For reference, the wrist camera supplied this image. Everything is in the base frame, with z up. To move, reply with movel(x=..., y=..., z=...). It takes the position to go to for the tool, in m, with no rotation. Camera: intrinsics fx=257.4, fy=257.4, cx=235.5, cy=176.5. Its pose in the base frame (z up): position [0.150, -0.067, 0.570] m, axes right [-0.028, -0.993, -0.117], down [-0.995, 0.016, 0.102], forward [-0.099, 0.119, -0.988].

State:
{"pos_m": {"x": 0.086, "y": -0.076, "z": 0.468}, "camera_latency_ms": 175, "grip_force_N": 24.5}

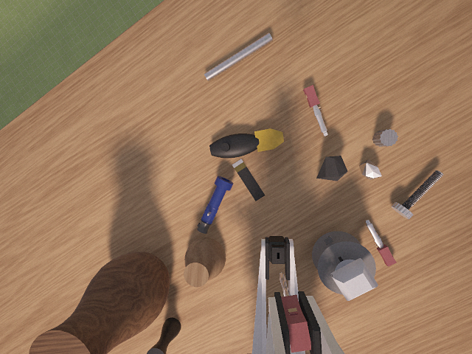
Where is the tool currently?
{"x": 0.086, "y": -0.076, "z": 0.468}
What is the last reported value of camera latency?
175 ms
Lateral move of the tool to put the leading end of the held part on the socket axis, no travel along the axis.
movel(x=0.086, y=-0.076, z=0.468)
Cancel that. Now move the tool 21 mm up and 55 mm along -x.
movel(x=0.031, y=-0.076, z=0.489)
